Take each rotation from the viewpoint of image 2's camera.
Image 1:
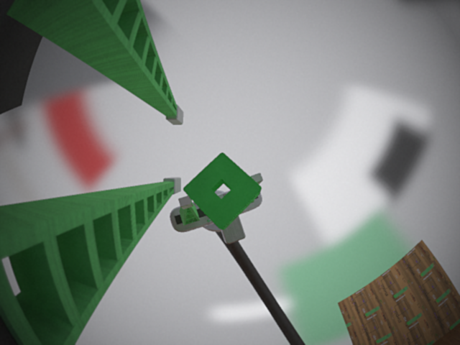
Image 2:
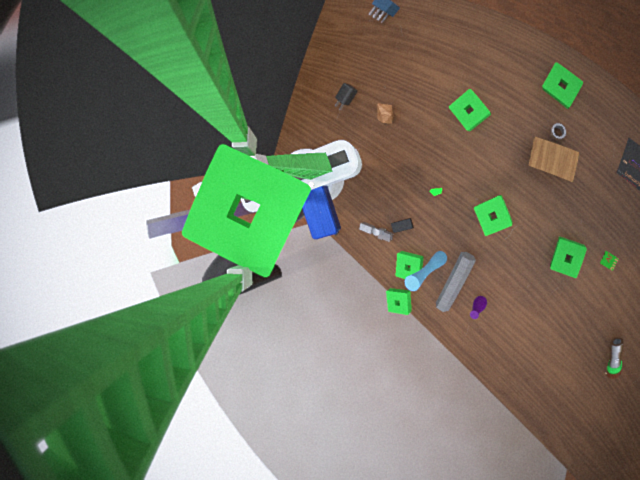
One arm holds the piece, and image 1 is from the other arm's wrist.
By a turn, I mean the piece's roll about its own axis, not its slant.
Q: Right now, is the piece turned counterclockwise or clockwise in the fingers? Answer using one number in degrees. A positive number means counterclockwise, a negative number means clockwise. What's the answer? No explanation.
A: -24.9
